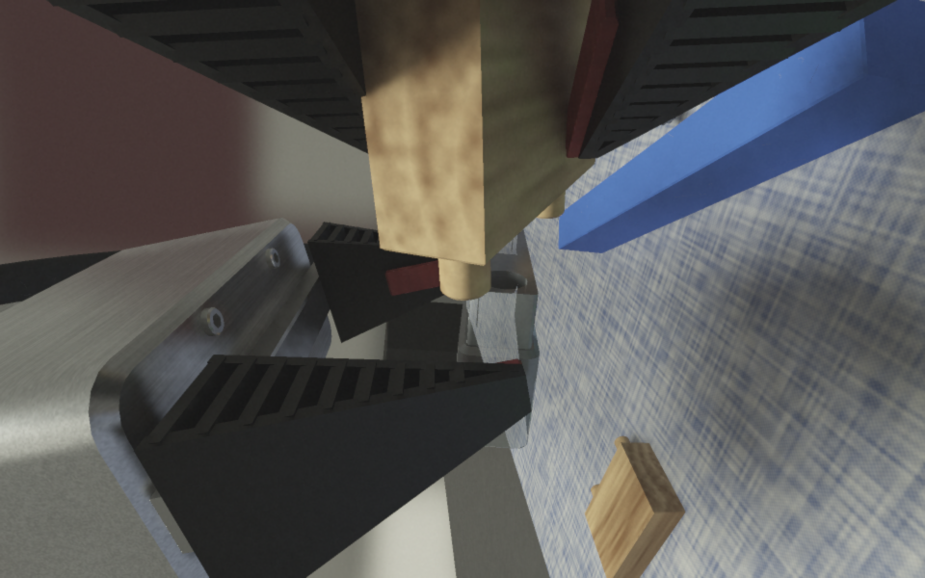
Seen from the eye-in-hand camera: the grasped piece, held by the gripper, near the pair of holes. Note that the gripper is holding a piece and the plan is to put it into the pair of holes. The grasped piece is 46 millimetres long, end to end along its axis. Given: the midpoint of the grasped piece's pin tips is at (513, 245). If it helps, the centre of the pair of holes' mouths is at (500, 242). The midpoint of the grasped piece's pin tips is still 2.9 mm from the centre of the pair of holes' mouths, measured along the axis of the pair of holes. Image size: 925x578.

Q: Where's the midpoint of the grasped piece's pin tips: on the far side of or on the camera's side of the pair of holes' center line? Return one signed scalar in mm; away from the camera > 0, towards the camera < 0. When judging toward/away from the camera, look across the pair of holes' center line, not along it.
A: -10.3

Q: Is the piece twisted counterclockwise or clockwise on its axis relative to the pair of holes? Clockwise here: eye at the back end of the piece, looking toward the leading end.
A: clockwise

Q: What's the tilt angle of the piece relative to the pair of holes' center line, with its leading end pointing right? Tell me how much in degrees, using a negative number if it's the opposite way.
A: 5

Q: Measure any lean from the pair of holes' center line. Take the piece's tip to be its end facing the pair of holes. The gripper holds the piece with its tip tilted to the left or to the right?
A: The tip is tilted to the right.

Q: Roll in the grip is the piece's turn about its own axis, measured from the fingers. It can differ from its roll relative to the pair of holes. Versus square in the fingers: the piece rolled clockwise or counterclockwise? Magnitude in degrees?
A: 23° clockwise

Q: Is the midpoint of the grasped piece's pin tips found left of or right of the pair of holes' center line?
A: right

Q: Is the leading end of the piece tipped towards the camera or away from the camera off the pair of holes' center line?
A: away

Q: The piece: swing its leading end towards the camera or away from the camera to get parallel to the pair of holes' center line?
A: towards

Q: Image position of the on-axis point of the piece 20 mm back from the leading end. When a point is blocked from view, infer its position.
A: (514, 132)

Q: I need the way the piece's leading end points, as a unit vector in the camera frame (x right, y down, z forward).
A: [0.04, 0.89, 0.45]

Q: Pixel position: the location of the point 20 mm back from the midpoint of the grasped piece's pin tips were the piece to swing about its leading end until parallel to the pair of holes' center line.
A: (524, 131)

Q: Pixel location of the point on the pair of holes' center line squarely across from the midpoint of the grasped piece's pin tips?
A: (502, 228)

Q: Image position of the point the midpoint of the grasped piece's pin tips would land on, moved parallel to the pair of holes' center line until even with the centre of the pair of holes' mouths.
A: (511, 260)
